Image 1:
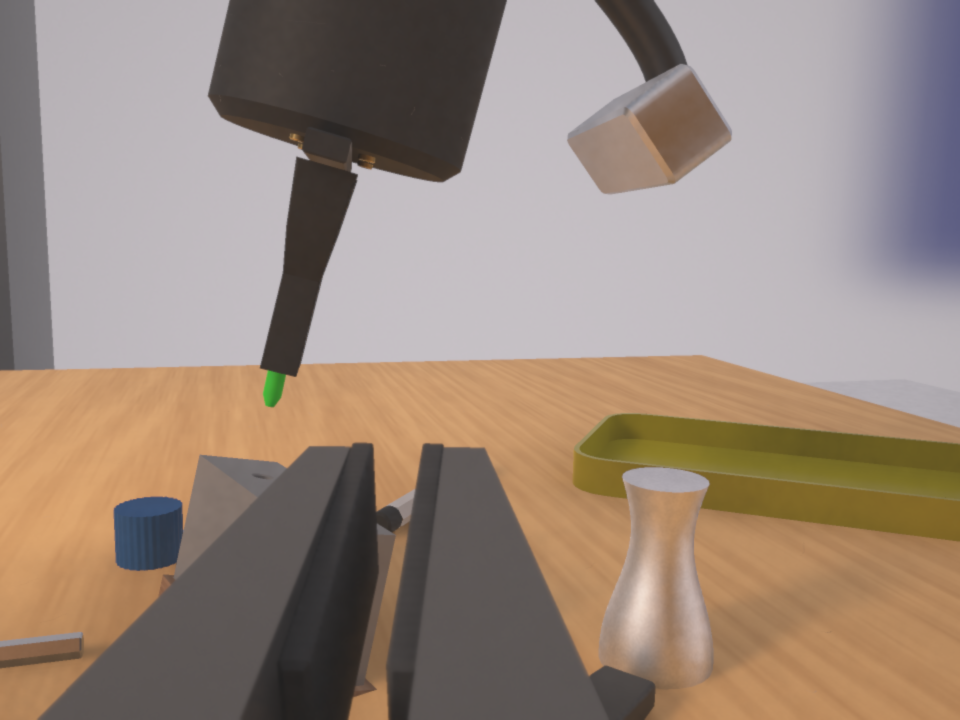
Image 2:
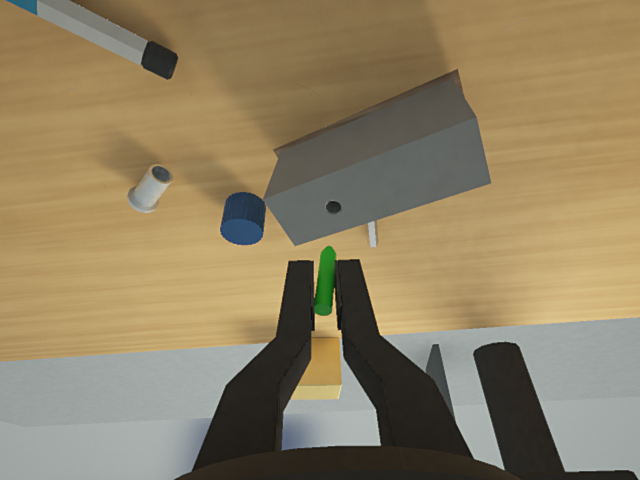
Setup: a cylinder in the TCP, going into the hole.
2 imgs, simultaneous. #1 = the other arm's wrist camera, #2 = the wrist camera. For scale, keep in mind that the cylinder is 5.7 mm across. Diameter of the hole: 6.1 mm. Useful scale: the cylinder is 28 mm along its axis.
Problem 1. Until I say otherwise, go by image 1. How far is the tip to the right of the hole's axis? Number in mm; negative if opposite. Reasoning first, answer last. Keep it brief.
Tip at (269, 406), hole at (263, 476)
Gap along the axis ≈ 21.5 mm
Pushed straight in, it lands at (255, 474)
Its miss has a component of 8.1 px to the left
Scale that way ≈ 3.34 px/mm
Offset = 8.1 / 3.34 = 2.4 mm
Answer: -2.4
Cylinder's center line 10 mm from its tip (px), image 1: (276, 374)
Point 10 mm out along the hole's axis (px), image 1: (269, 444)
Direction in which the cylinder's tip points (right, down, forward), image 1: [-0.21, 0.98, 0.02]
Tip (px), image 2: (329, 248)
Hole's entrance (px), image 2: (333, 208)
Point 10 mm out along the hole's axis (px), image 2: (331, 223)
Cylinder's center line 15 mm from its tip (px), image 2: (326, 278)
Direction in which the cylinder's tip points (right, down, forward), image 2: [0.09, -0.64, 0.76]
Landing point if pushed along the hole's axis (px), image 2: (332, 212)

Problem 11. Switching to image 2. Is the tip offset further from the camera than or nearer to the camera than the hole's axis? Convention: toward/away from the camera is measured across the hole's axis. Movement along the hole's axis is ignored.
Further

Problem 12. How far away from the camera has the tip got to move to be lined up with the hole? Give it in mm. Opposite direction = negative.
-2.4
